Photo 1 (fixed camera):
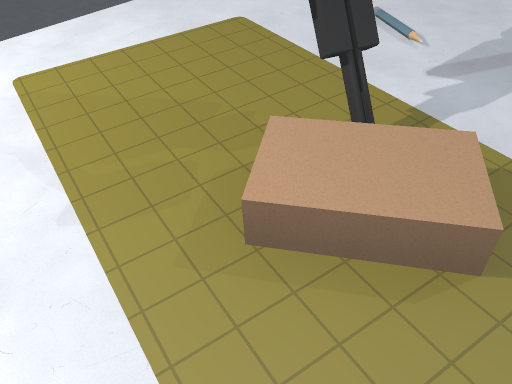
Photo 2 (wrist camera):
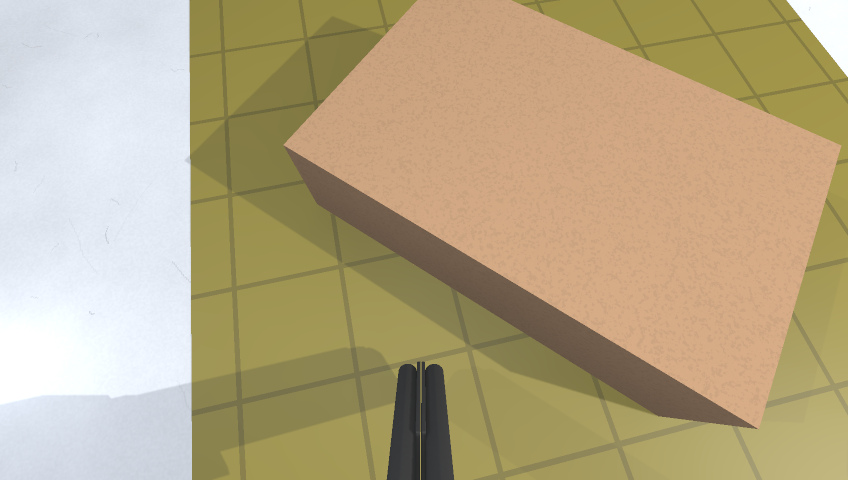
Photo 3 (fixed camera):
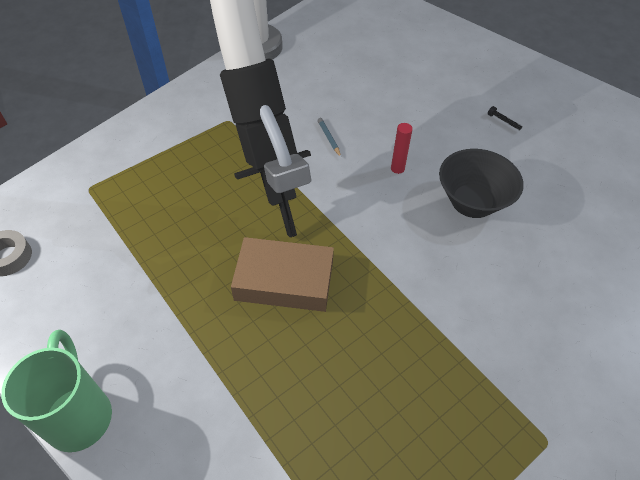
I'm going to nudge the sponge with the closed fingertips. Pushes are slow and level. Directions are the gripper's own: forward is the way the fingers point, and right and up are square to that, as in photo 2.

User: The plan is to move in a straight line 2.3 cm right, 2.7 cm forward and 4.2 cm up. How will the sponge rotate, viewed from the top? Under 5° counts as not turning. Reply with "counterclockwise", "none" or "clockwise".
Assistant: clockwise

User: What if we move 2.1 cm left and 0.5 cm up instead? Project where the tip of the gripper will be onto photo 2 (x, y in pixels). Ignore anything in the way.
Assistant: (332, 367)

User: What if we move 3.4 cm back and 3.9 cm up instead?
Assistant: (421, 264)

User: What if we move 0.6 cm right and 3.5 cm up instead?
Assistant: (449, 242)
